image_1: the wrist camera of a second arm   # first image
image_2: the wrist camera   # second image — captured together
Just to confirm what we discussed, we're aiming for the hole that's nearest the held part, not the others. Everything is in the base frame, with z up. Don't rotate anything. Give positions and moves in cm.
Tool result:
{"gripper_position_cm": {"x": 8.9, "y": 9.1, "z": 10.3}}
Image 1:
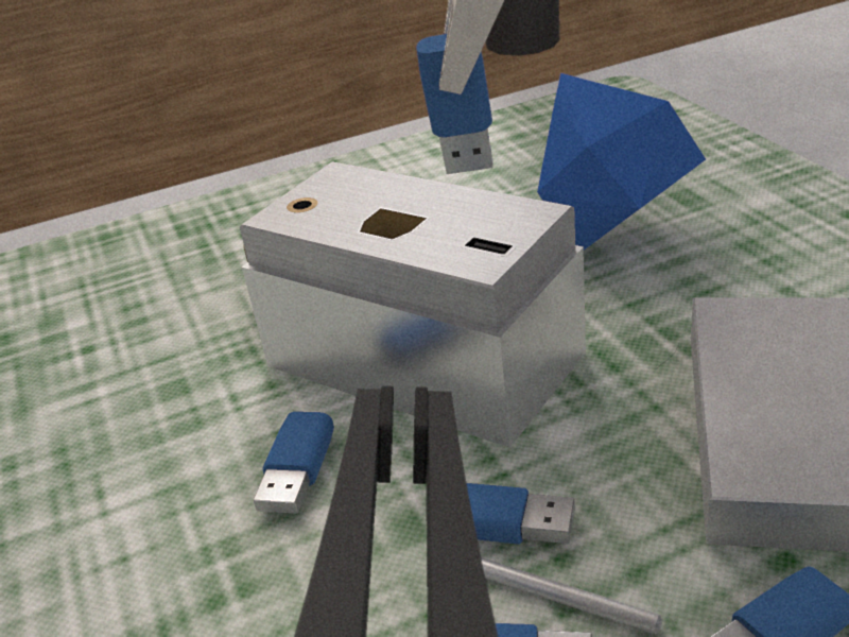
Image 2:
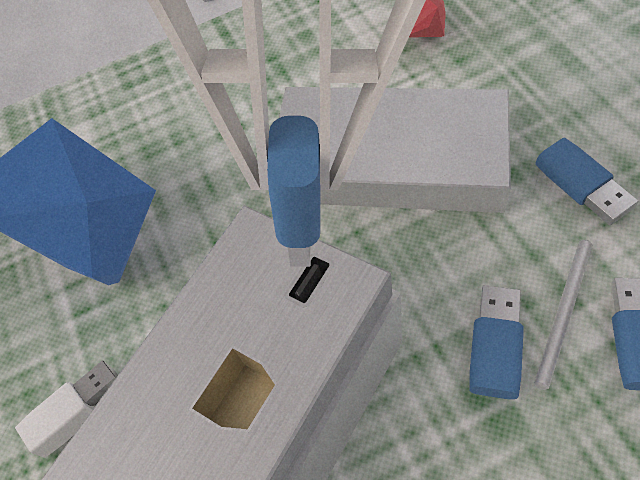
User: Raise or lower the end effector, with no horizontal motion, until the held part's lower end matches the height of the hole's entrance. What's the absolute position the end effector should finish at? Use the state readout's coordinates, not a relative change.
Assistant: {"x": 8.9, "y": 9.1, "z": 7.8}
